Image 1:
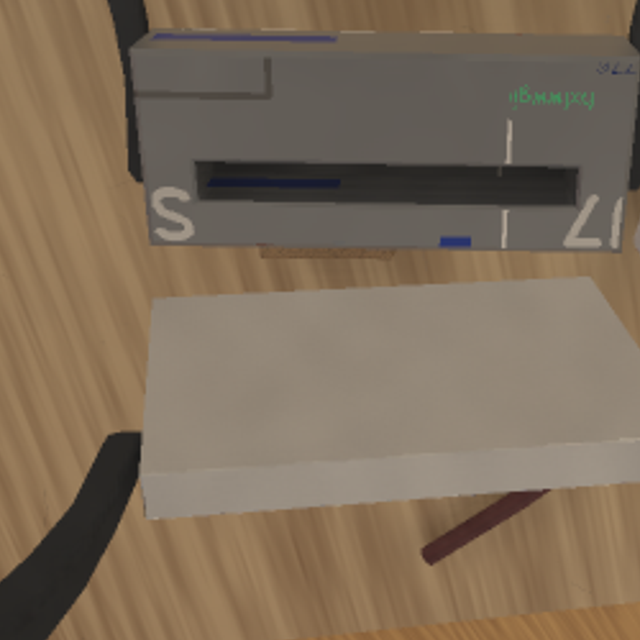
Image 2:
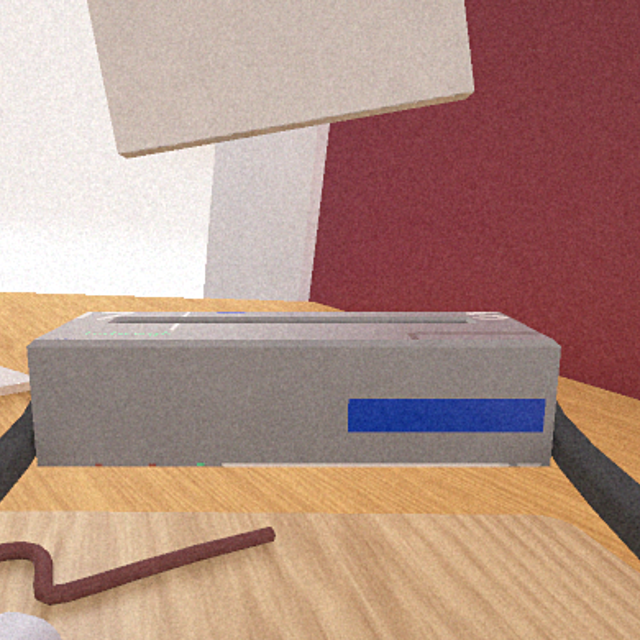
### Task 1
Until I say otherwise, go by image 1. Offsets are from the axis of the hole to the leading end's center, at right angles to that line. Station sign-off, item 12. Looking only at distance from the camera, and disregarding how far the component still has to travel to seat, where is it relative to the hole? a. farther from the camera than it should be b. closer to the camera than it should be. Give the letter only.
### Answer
a
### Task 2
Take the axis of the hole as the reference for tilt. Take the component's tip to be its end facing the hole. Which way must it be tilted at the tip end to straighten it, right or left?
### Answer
right
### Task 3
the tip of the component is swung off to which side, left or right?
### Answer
left
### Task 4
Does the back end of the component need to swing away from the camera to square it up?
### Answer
No
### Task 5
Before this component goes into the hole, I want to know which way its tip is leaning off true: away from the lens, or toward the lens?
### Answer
Toward the lens
